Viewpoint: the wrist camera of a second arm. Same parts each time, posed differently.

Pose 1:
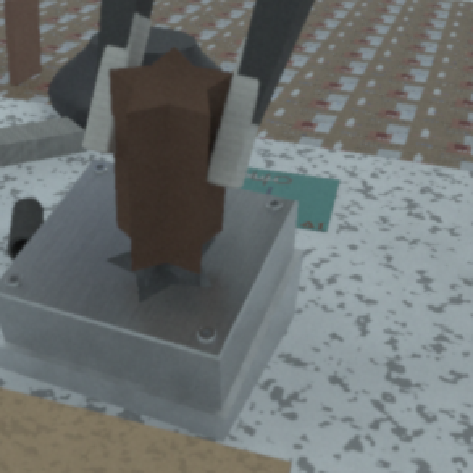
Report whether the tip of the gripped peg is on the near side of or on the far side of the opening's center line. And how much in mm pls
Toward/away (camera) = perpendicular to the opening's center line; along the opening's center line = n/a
near side, 1.8 mm
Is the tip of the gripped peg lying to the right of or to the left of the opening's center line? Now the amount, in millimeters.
right, 1.4 mm
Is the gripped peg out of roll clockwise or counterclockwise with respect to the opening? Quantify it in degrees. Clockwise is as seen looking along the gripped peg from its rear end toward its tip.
clockwise, 16°
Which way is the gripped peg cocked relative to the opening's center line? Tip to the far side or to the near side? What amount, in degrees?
far side, 2°
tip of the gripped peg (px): (168, 240)

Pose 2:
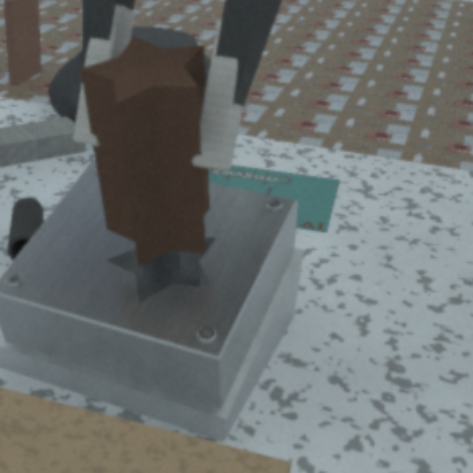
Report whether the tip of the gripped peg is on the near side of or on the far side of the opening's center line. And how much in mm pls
0.0 mm
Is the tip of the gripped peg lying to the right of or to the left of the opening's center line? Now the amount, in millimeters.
0.0 mm
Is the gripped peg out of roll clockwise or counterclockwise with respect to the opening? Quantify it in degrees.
0°
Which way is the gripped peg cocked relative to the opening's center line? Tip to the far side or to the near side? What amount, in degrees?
0°
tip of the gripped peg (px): (162, 230)

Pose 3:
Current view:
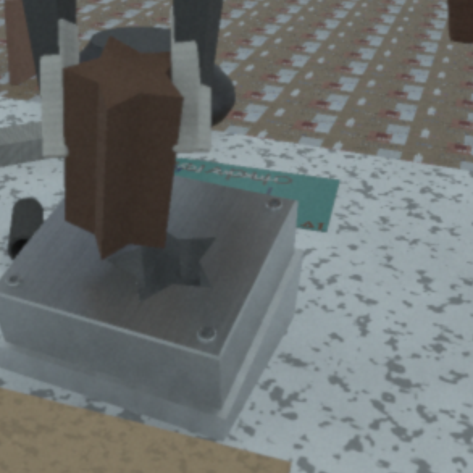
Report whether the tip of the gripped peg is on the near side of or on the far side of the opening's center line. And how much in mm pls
far side, 6.7 mm
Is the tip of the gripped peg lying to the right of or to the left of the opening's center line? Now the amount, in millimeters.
left, 11.2 mm
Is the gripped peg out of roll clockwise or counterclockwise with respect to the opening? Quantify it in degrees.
counterclockwise, 7°
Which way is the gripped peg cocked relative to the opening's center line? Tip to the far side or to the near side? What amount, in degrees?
far side, 5°
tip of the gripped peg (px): (119, 223)

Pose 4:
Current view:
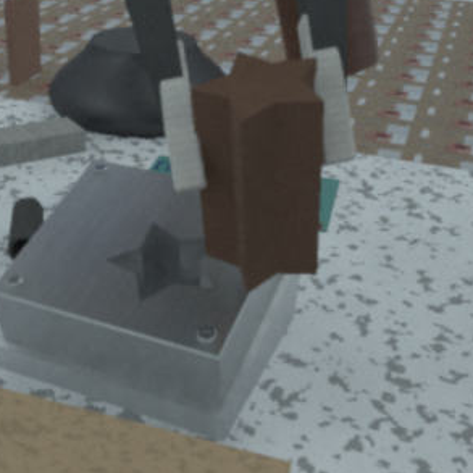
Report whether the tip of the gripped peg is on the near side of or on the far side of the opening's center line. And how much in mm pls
near side, 10.6 mm
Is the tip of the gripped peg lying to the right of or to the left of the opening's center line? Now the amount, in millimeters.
right, 26.6 mm
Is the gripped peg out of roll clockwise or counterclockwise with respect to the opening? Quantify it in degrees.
counterclockwise, 3°
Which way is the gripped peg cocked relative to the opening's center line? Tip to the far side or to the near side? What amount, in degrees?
near side, 1°
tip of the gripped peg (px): (265, 252)

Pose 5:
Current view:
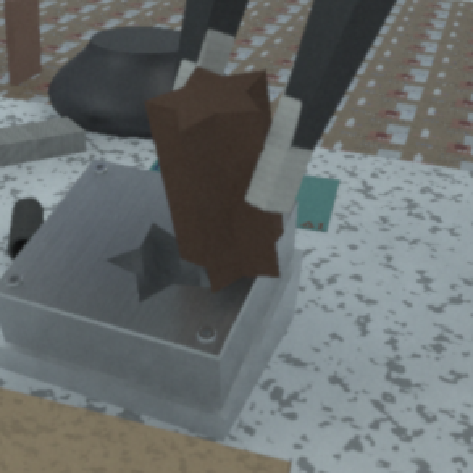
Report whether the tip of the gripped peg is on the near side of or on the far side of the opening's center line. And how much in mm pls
near side, 5.2 mm
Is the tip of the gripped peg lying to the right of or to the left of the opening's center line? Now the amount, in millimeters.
right, 19.2 mm
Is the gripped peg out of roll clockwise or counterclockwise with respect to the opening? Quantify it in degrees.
clockwise, 3°
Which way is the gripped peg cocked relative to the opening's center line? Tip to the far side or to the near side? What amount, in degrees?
near side, 3°
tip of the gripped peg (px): (235, 256)
